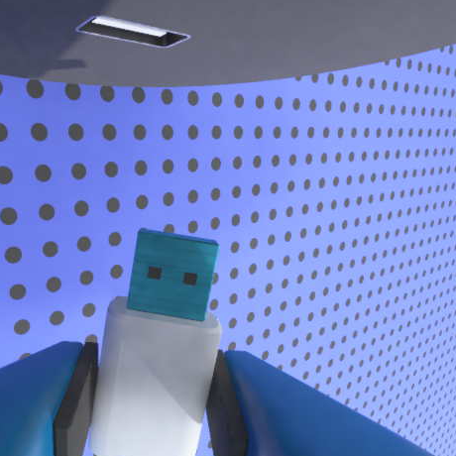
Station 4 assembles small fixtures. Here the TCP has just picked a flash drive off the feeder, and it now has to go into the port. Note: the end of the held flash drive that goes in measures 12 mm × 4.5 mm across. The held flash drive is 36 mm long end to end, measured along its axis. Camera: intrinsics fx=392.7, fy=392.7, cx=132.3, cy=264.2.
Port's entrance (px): (134, 33)
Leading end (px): (178, 235)
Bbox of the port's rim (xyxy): [76, 15, 190, 47]
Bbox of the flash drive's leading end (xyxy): [137, 227, 220, 244]
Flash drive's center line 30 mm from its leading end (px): (146, 413)
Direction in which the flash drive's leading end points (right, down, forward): [0.15, -0.97, -0.21]
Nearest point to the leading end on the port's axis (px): (135, 244)
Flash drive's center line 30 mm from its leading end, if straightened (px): (174, 413)
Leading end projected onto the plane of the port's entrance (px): (182, 50)
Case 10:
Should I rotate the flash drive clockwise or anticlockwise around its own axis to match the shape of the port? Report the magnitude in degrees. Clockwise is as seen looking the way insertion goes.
Clockwise, 36 deg
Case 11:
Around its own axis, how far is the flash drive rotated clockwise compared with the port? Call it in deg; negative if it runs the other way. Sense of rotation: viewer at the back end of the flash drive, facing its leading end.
-36
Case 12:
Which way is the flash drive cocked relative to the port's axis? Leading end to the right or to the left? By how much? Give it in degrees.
Right, 9 deg
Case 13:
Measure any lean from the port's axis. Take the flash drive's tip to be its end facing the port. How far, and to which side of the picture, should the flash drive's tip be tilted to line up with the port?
9° to the left
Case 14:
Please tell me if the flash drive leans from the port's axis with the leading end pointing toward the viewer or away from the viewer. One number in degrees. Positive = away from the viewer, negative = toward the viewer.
2
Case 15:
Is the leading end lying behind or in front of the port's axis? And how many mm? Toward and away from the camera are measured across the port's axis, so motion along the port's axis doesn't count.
Behind, 7.2 mm
